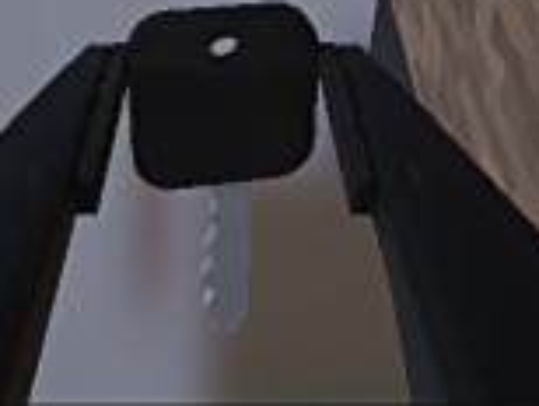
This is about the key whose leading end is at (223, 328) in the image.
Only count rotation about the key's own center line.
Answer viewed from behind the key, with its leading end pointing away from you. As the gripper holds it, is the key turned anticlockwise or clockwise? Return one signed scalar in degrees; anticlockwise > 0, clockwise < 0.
10.8
